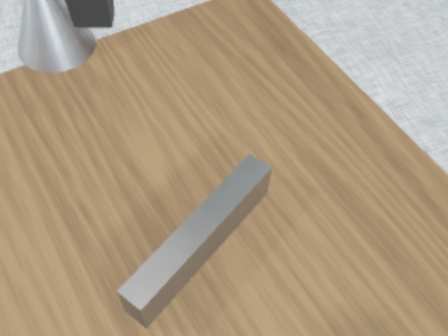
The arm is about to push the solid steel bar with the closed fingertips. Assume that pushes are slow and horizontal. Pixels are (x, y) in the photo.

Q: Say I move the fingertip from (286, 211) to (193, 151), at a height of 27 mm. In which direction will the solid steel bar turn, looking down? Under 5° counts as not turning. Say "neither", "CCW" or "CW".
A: CCW
